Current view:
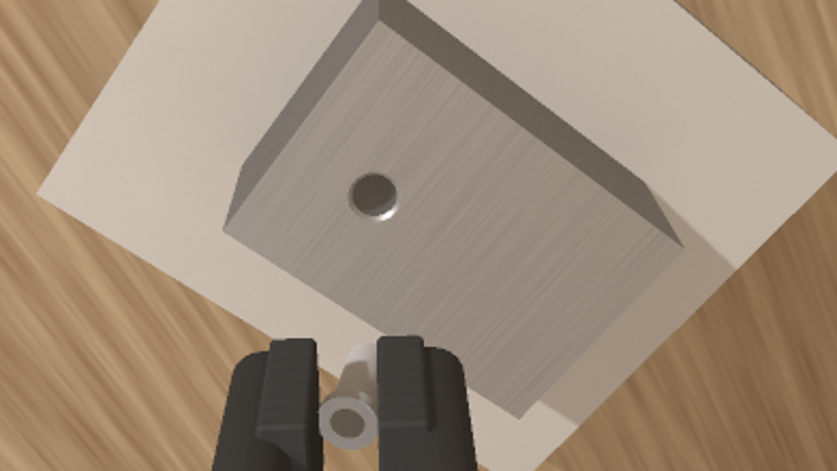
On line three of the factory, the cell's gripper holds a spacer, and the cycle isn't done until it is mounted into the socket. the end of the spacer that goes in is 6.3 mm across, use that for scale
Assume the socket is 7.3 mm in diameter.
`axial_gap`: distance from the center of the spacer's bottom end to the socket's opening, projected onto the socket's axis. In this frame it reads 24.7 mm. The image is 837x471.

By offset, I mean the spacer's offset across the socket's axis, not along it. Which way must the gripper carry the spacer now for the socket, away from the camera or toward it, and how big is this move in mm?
Toward the camera, 15.4 mm.
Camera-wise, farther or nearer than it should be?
Farther
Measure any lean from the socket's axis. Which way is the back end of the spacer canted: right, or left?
It's canted left.
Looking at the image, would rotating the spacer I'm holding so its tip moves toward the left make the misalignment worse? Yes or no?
No
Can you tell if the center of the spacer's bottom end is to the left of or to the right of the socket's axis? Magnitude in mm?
Left, 0.8 mm
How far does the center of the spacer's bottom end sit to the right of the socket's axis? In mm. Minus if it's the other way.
-0.8
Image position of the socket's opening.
(374, 197)
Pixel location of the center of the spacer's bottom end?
(369, 360)
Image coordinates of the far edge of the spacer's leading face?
(369, 378)
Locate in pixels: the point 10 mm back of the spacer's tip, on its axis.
(356, 398)
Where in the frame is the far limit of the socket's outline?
(374, 217)
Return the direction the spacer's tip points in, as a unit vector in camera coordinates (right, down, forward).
[0.15, -0.46, 0.87]
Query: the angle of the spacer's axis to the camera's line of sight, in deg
33.4°
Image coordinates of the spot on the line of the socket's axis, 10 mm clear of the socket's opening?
(374, 223)
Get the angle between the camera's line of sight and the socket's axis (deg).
23.2°
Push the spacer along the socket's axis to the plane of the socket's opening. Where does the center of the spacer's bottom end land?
(369, 281)
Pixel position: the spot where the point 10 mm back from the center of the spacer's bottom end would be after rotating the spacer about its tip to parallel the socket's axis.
(369, 399)
